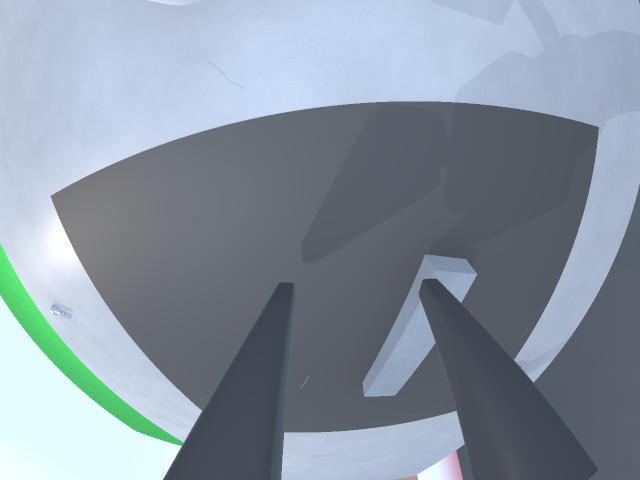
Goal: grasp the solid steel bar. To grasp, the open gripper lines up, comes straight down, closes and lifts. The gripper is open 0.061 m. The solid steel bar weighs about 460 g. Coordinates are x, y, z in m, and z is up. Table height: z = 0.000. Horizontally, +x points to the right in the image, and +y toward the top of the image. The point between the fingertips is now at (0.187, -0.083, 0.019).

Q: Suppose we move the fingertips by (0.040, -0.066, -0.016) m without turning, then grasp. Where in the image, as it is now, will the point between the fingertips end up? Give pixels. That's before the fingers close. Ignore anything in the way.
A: (403, 341)

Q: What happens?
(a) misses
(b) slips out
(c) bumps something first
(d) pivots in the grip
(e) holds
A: e

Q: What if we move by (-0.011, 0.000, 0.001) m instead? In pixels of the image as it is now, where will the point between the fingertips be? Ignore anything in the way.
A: (336, 291)

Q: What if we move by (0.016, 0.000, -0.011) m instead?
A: (387, 275)
